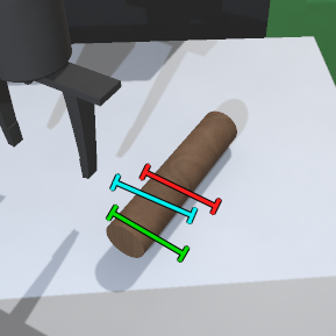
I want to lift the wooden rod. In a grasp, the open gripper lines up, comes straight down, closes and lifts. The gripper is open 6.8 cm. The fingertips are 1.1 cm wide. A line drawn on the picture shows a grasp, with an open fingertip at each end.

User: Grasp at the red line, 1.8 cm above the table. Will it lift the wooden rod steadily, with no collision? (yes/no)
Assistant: yes
